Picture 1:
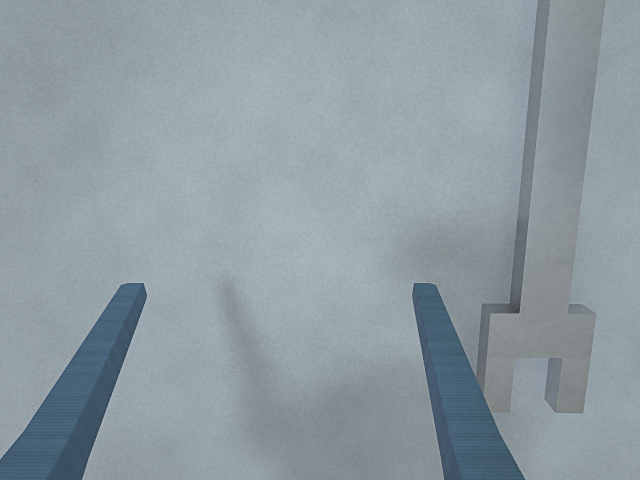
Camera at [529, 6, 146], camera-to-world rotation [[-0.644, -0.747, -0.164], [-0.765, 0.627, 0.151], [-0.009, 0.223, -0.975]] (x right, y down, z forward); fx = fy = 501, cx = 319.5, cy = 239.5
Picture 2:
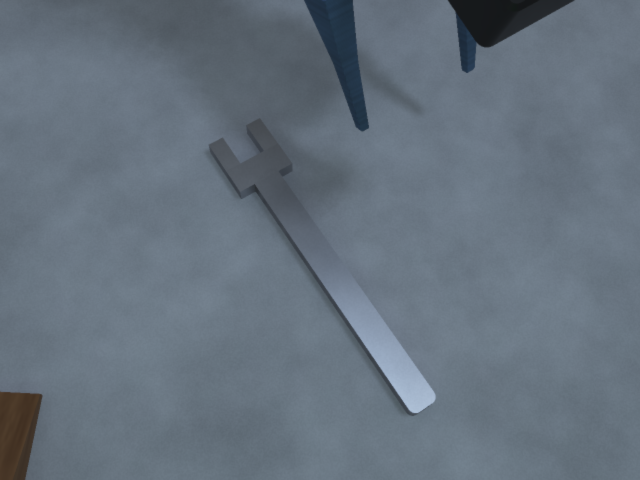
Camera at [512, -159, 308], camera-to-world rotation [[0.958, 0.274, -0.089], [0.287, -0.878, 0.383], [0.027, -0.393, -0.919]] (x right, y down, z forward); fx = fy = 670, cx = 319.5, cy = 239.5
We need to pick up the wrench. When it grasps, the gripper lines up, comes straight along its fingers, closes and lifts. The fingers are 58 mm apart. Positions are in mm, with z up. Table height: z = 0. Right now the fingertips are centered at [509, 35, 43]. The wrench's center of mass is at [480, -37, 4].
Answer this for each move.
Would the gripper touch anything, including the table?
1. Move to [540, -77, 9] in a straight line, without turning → No.
